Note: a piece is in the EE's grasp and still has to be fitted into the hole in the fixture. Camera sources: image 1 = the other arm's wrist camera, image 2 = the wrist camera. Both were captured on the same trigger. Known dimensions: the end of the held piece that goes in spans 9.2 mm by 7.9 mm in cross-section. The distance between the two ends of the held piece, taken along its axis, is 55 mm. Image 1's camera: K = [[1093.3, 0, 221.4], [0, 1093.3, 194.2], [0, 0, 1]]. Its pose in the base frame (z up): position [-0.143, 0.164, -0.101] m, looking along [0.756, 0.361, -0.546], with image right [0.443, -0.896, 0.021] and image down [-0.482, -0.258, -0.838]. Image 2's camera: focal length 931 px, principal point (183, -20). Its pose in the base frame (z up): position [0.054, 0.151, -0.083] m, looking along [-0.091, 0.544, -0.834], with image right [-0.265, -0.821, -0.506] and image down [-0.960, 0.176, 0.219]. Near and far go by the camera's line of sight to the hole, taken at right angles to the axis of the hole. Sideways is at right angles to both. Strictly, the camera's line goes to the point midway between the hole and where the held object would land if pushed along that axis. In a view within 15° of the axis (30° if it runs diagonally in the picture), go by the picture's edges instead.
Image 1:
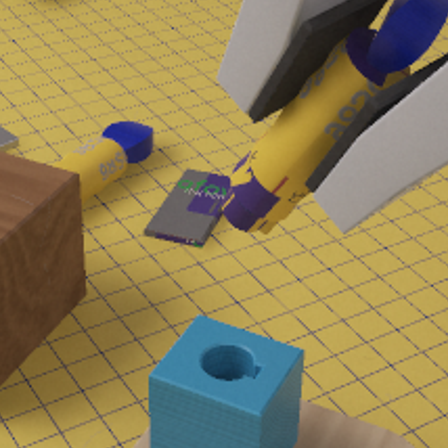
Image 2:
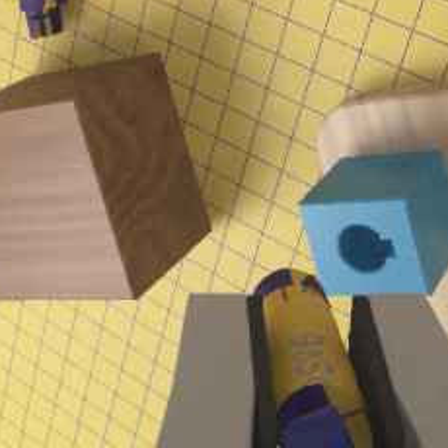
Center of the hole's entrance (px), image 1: (228, 360)
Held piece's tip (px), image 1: (241, 213)
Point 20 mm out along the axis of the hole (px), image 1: (231, 267)
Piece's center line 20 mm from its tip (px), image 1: (308, 137)
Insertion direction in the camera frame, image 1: [-0.02, 0.84, 0.55]
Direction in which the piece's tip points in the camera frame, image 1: [-0.49, 0.58, 0.65]
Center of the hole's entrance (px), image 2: (362, 249)
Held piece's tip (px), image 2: (286, 291)
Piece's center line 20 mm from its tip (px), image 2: (302, 356)
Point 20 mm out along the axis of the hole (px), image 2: (318, 306)
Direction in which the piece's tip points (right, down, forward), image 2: [0.00, -0.09, 1.00]
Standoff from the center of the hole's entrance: 26.5 mm
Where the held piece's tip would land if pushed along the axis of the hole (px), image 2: (347, 217)
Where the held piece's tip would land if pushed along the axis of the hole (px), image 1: (237, 338)

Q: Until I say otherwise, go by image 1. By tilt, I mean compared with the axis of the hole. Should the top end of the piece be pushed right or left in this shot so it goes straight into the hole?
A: Left.

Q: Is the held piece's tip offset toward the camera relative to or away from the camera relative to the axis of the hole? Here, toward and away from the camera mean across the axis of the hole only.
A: Away

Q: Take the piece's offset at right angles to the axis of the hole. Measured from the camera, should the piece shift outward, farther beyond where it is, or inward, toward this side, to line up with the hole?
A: Inward

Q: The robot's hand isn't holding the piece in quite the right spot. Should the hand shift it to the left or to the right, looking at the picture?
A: It should shift it to the left.

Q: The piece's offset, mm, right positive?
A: 1.5 mm

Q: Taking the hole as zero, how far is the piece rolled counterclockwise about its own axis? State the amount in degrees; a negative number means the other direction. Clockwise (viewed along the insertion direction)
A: 8

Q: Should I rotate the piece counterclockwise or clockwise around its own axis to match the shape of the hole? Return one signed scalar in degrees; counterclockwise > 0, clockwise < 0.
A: -8

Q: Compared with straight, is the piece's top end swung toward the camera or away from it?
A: The top end is swung toward the camera.

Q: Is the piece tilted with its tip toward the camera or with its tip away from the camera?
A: It's tilted 14° with its tip away from the camera.
